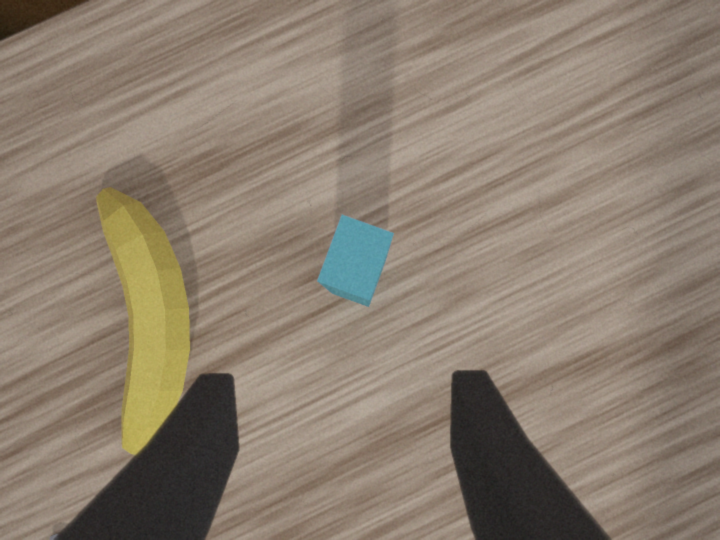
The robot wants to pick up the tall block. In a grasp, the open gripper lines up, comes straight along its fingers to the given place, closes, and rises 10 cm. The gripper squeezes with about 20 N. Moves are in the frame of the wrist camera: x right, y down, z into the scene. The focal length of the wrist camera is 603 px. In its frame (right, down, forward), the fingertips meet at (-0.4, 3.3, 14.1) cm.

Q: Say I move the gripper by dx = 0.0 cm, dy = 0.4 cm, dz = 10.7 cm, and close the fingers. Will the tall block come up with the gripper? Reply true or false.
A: false

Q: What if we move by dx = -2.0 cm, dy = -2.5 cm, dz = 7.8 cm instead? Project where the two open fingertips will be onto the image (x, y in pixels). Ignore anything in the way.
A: (226, 294) and (363, 292)

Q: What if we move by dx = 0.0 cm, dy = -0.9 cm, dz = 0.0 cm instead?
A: (237, 375) and (450, 372)

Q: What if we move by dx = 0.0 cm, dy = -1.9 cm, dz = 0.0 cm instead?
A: (237, 331) and (450, 328)

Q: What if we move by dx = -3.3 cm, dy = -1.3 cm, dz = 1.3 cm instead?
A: (120, 350) and (315, 348)
